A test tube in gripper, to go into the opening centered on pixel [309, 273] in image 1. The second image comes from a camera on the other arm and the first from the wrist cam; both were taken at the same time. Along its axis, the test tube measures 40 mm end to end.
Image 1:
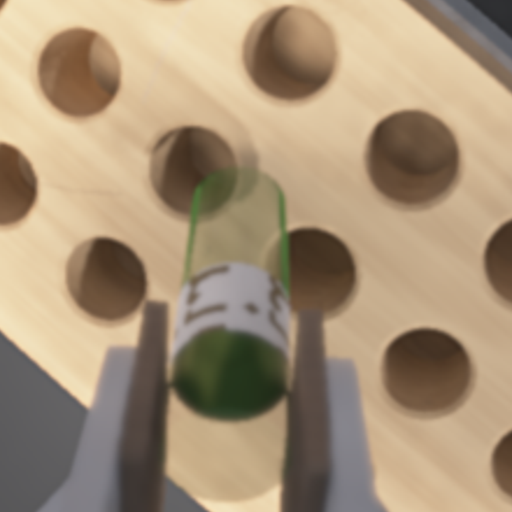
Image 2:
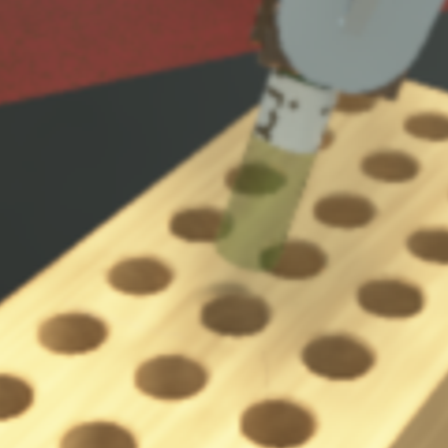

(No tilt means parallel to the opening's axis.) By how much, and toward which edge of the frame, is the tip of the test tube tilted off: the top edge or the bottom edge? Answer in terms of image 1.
16.7° toward the top edge

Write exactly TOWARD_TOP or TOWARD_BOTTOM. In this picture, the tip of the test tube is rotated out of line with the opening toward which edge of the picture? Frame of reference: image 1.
TOWARD_TOP

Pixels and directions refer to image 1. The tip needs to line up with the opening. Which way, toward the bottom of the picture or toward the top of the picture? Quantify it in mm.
down, 9.1 mm

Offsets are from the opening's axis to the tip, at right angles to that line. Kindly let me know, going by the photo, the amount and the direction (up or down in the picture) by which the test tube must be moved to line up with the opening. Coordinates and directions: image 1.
Down, 9.1 mm

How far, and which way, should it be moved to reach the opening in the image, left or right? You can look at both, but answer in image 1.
7.0 mm right

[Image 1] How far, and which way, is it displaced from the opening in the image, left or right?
7.0 mm left
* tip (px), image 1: (239, 203)
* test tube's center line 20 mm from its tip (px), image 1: (233, 309)
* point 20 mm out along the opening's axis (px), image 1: (274, 331)
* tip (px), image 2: (244, 258)
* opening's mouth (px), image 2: (291, 258)
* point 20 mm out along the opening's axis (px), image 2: (301, 152)
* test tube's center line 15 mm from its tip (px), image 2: (274, 170)
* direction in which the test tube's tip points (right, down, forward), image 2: [-0.29, 0.87, 0.41]
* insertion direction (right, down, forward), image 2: [-0.03, 0.78, 0.62]
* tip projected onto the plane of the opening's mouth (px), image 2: (242, 285)
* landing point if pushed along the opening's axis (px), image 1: (250, 193)

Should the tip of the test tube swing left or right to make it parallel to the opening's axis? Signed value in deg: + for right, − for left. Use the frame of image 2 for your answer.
14.2

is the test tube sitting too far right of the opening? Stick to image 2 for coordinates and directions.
no

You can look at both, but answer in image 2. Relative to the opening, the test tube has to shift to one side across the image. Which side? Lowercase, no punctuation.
right
